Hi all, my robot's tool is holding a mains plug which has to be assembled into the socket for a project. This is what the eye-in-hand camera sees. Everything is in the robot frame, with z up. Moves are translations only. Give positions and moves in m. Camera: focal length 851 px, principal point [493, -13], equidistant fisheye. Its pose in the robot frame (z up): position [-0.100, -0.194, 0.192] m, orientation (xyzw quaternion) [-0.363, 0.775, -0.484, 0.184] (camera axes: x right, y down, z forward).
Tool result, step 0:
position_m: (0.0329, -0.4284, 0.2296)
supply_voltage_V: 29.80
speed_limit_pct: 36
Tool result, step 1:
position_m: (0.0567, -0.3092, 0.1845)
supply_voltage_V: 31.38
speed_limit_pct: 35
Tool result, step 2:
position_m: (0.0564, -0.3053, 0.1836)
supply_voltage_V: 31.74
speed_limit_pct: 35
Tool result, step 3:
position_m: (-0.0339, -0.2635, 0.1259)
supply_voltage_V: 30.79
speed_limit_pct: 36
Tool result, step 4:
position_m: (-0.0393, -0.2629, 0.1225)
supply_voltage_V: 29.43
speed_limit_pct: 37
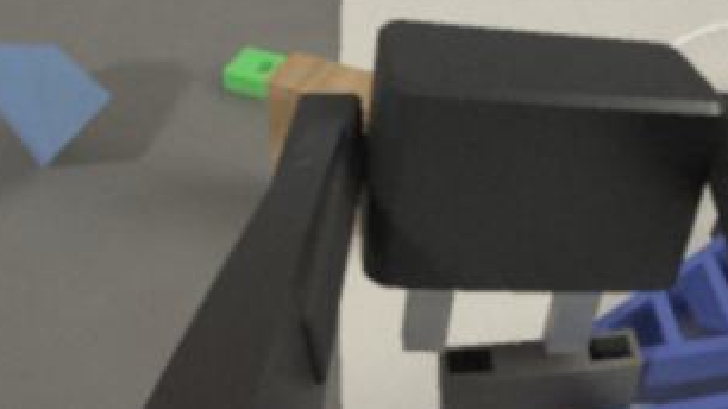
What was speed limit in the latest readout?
37%
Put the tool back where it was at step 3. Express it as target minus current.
(0.0054, -0.0006, 0.0034)
